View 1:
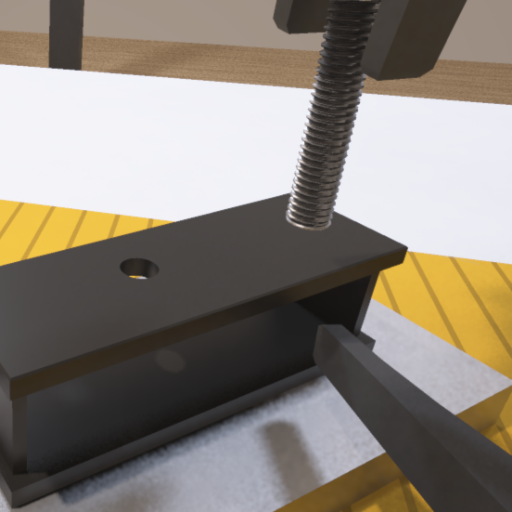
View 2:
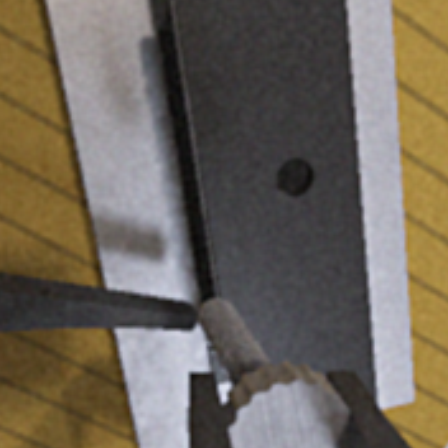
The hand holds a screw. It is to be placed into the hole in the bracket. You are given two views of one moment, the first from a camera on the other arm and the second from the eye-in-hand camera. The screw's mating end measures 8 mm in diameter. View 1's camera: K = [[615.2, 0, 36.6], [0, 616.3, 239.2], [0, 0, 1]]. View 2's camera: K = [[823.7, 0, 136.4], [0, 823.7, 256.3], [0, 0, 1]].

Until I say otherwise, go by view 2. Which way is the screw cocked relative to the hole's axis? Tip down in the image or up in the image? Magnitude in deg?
2° down
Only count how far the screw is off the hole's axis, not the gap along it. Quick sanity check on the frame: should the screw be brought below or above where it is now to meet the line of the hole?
Above
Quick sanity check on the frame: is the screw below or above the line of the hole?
Below
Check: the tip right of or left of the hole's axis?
Left
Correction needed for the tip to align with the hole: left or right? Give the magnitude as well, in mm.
21.0 mm right
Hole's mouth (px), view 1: (139, 268)
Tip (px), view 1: (307, 221)
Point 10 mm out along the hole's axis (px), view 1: (143, 227)
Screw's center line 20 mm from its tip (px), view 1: (330, 117)
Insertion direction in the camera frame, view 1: [-0.01, 0.87, 0.49]
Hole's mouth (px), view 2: (294, 177)
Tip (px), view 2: (216, 316)
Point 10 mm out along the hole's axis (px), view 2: (310, 190)
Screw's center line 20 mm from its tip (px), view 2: (242, 360)
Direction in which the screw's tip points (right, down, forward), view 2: [-0.14, -0.32, 0.94]
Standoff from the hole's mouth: 18.9 mm
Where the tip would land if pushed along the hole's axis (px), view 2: (196, 280)
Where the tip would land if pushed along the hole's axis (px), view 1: (286, 304)
